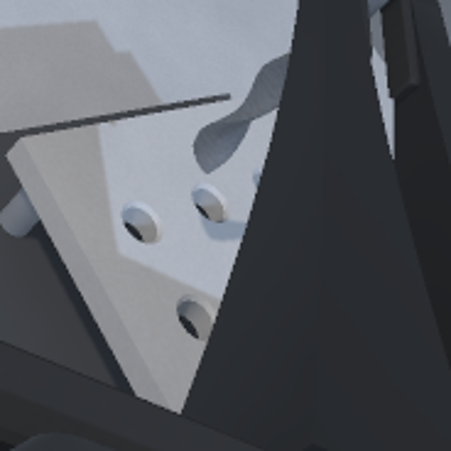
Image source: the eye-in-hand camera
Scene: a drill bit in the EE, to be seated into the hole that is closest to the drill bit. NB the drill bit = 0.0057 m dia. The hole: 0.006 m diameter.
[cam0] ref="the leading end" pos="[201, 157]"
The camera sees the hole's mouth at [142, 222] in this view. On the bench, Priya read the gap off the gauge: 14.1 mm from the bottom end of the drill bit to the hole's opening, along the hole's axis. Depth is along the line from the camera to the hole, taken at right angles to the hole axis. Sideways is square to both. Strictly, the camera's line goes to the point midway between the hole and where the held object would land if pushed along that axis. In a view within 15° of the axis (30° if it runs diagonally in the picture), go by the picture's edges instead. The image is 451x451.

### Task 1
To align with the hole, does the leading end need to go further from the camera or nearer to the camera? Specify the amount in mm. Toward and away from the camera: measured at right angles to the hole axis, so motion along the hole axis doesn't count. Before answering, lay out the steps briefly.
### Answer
Leading end at [201, 157], hole at [142, 222]
Gap along the axis ≈ 14.1 mm
Pushed straight in, it lands at [146, 215]
Its miss has a component of 7.5 px further from the camera
Scale that way ≈ 4.53 px/mm
Offset = 7.5 / 4.53 = 1.7 mm
So: Nearer, 1.7 mm

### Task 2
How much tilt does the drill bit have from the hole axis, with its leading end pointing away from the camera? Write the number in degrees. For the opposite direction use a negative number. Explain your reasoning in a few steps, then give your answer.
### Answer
If it were straight, the drill bit would be seen about 54° from end-on
It's seen about 55° from end-on
Its tail end leans 55 - 54 = 1° further from the camera, so its leading end points nearer to the camera
So: -1

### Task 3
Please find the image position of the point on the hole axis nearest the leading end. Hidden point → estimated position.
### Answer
[198, 164]

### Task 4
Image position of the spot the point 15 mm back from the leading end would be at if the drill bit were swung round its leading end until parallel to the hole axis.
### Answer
[264, 91]
